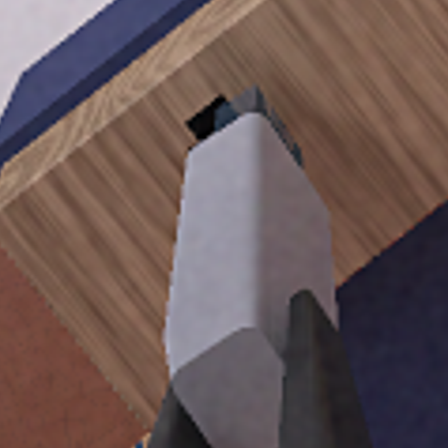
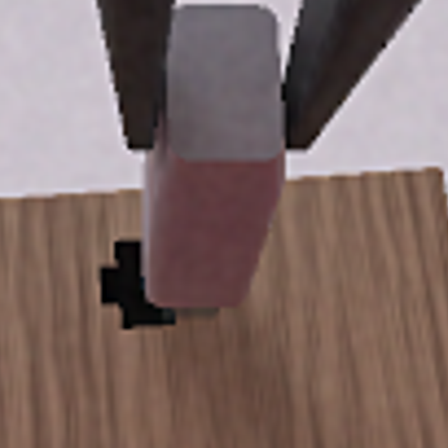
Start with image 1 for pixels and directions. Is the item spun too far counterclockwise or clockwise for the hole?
Clockwise

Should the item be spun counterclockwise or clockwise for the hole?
Counterclockwise

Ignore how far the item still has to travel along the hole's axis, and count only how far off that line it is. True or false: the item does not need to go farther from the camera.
False

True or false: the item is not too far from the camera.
True

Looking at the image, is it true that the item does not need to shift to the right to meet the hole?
Yes

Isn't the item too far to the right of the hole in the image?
Yes

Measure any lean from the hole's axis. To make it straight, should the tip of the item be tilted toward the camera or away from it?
The tip should be tilted 2° away from the camera.

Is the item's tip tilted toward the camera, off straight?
Yes.

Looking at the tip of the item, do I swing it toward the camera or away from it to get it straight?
Away
